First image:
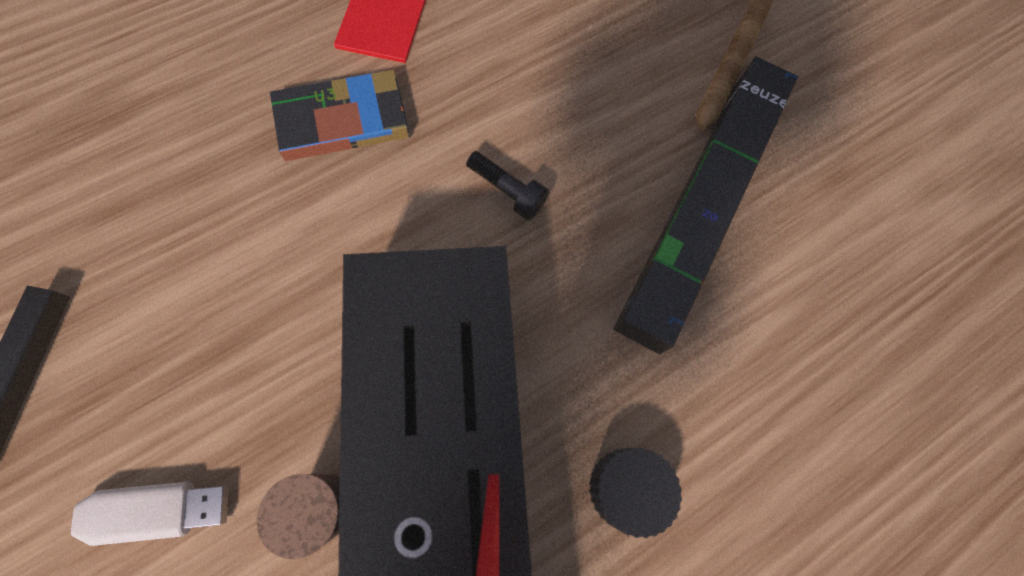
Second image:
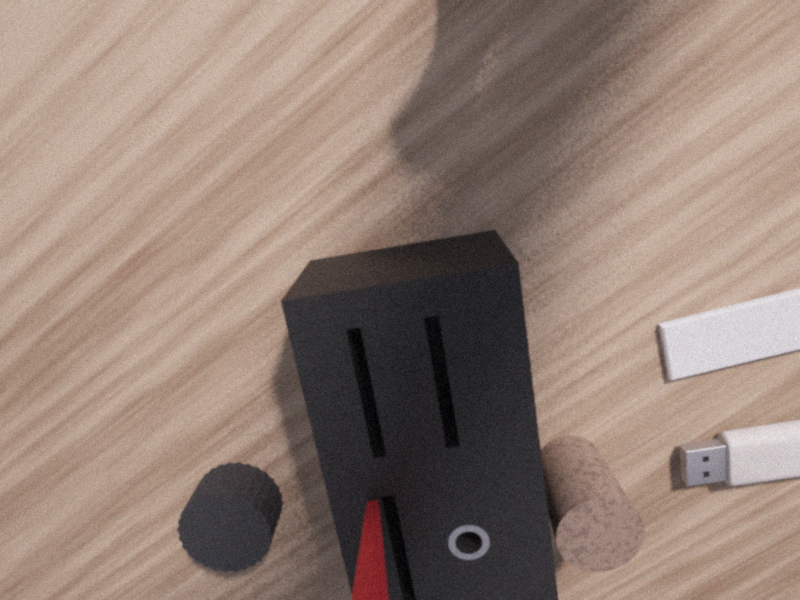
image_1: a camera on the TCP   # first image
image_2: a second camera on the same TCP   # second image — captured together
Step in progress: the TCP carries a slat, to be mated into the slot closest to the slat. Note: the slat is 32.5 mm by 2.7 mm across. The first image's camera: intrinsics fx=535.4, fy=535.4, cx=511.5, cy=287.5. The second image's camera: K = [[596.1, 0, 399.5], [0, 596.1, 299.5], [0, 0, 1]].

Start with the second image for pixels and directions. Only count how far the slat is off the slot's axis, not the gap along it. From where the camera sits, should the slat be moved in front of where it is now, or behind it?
in front

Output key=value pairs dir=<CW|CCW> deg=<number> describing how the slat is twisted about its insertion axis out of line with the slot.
dir=CW deg=4

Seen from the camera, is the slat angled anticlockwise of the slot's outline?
No

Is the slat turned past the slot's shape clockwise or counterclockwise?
clockwise

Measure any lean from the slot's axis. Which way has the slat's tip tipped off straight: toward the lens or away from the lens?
Away from the lens, by 17°.

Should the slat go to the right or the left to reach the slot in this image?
The right

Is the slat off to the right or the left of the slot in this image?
The left

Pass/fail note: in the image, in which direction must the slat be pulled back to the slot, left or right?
Right
